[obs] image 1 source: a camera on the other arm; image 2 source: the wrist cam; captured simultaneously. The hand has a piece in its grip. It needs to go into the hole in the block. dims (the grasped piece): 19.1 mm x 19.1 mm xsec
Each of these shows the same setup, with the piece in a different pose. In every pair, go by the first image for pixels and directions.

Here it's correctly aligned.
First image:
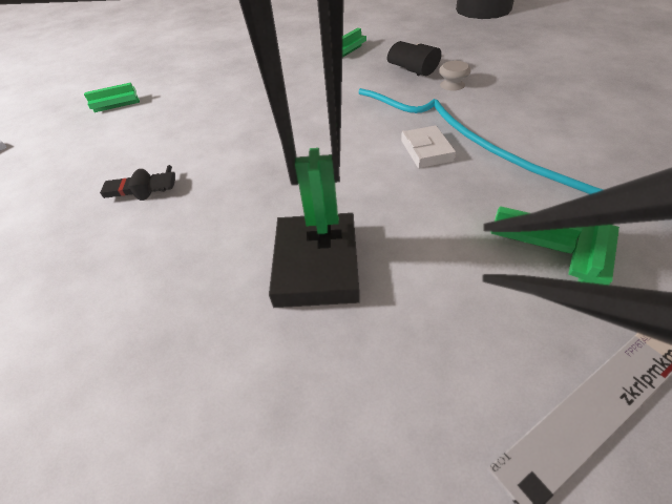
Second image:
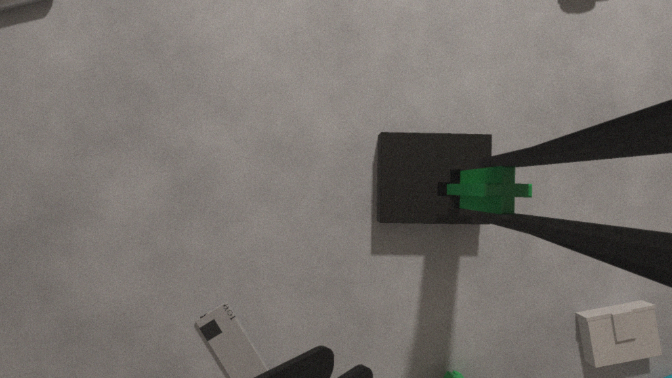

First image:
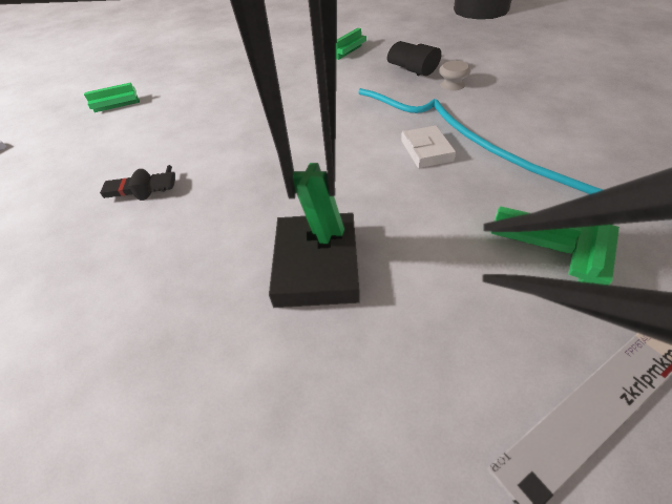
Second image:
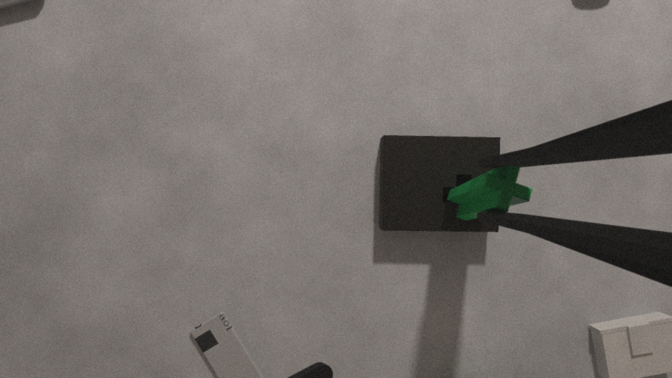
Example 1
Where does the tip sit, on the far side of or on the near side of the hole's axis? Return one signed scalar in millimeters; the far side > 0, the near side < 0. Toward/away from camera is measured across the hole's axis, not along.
0.3

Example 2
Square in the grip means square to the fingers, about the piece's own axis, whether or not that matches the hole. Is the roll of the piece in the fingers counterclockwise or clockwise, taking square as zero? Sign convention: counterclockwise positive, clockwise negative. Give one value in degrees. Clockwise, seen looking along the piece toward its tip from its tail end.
-19

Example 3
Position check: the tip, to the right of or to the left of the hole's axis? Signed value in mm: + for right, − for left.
3.0
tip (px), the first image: (328, 232)
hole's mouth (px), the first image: (324, 235)
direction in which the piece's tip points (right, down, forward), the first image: [0.23, 0.64, 0.74]

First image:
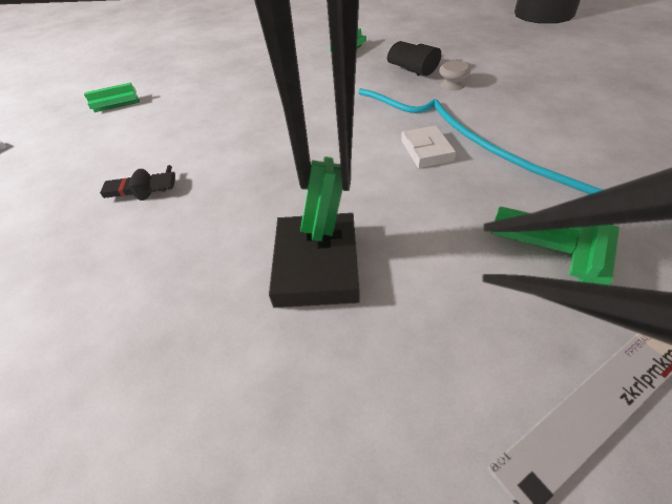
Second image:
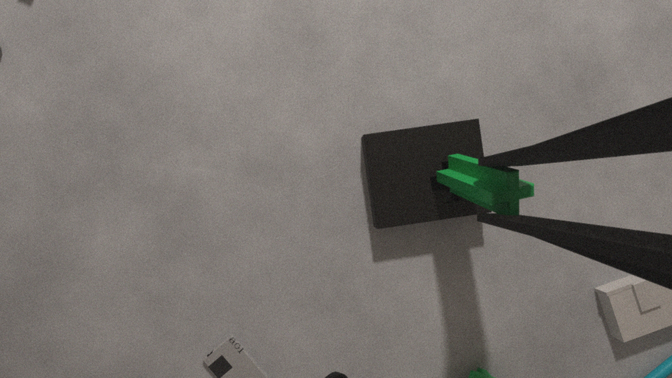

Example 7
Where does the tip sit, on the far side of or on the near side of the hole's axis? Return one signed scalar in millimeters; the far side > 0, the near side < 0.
0.8

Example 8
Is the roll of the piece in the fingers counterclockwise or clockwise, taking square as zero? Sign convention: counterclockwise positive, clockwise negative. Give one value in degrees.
12

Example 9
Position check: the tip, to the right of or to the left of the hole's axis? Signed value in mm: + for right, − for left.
-4.4

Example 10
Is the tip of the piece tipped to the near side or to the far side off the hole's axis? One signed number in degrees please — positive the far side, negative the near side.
-8
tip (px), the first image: (316, 231)
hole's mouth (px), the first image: (324, 235)
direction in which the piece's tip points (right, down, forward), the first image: [-0.19, 0.76, 0.62]

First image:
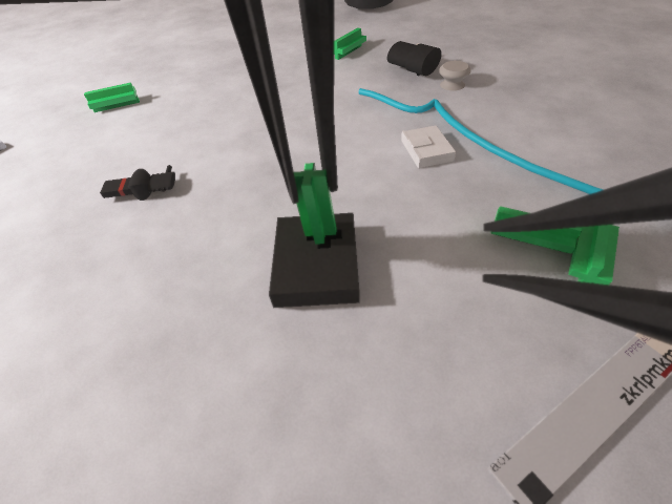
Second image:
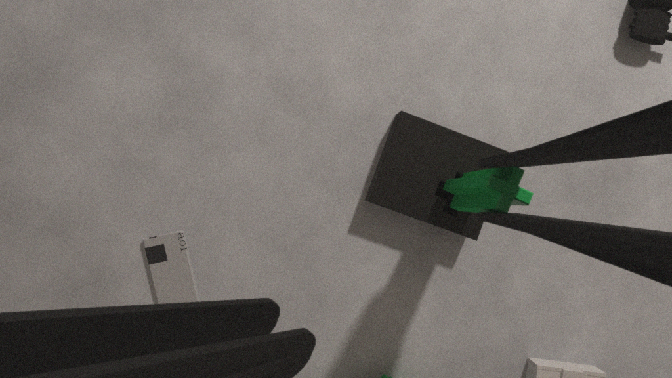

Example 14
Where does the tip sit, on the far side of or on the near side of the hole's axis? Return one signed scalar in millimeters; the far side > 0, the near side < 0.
1.5

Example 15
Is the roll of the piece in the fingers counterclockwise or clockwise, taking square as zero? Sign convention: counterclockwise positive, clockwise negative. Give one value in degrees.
-23

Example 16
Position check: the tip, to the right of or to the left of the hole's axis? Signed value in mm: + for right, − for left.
-1.8

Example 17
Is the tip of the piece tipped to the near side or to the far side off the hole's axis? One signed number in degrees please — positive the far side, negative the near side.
0
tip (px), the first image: (321, 232)
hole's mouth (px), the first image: (324, 235)
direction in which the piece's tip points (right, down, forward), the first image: [0.12, 0.65, 0.75]

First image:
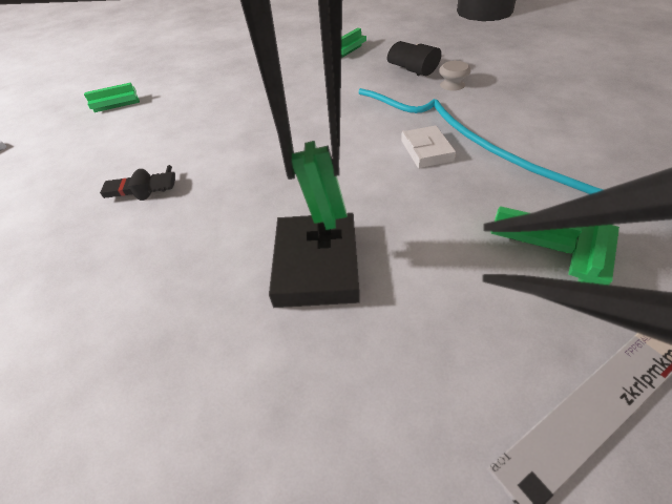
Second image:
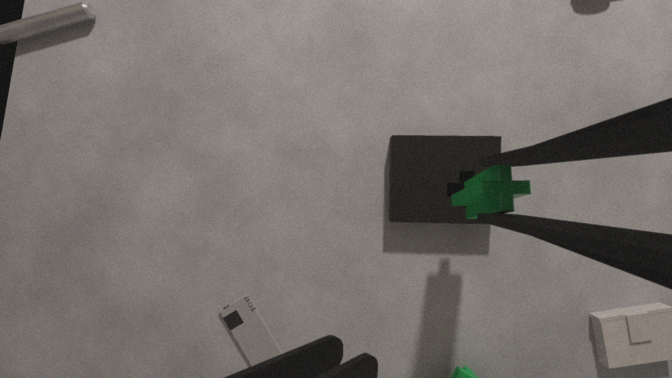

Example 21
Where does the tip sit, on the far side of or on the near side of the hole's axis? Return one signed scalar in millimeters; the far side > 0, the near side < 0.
-3.8

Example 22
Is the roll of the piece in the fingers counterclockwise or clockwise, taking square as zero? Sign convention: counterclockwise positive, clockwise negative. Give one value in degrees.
1

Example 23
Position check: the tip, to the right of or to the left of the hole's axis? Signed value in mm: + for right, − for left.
5.0
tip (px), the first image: (330, 217)
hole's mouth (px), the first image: (324, 235)
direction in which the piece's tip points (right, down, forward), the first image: [0.22, 0.63, 0.74]

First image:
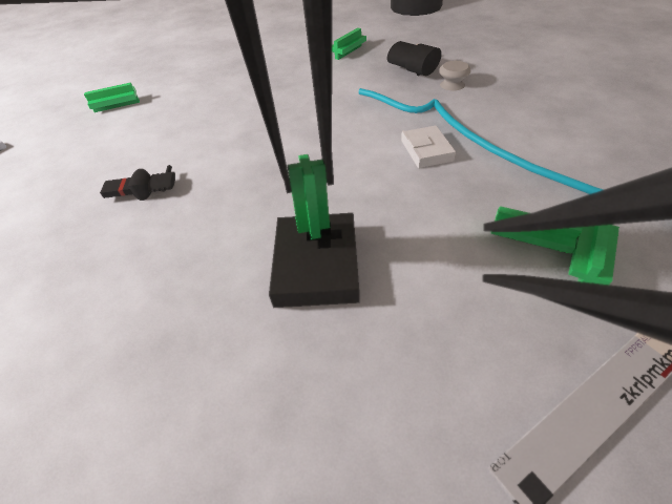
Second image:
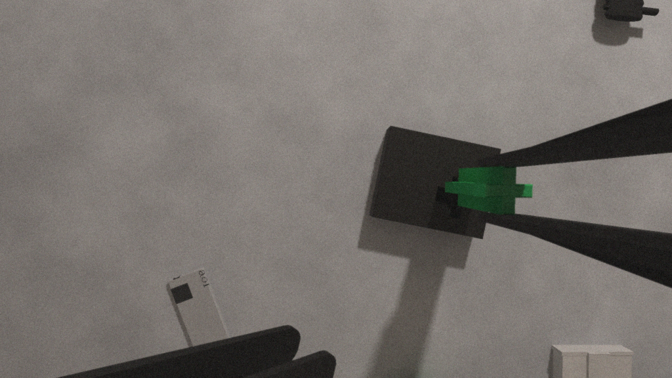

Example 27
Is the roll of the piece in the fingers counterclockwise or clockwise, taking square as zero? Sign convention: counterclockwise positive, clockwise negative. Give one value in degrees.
0

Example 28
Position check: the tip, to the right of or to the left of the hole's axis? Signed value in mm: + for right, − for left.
-5.7

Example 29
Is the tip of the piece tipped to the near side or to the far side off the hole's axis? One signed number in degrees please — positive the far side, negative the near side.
-2
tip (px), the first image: (313, 228)
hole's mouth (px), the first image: (324, 235)
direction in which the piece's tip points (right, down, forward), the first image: [0.05, 0.68, 0.73]
